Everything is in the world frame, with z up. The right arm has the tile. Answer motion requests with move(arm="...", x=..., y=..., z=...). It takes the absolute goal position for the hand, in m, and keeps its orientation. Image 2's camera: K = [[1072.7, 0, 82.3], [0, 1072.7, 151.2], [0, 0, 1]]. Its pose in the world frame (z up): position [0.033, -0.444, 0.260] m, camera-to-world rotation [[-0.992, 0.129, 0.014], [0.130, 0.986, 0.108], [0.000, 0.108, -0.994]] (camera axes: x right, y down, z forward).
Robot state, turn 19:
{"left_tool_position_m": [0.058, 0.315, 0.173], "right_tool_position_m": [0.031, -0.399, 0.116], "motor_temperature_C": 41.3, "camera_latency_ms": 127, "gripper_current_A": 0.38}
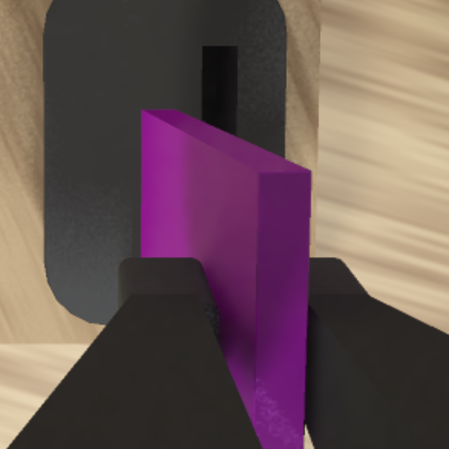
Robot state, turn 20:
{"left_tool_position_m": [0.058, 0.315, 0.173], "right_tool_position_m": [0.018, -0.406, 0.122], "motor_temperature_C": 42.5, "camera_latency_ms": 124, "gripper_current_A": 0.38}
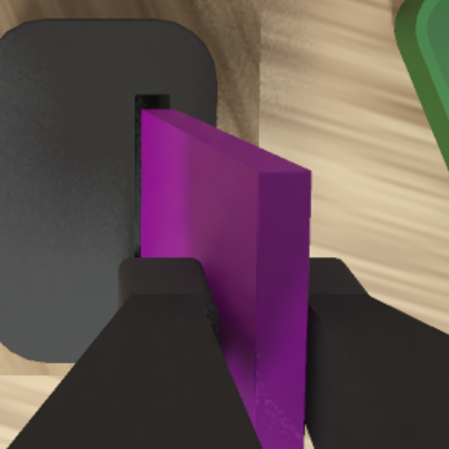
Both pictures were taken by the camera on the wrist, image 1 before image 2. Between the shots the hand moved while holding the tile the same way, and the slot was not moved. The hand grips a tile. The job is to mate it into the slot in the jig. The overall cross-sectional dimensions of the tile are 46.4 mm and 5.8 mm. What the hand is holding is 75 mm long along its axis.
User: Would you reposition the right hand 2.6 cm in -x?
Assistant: move(arm="right", x=-0.008, y=-0.406, z=0.122)
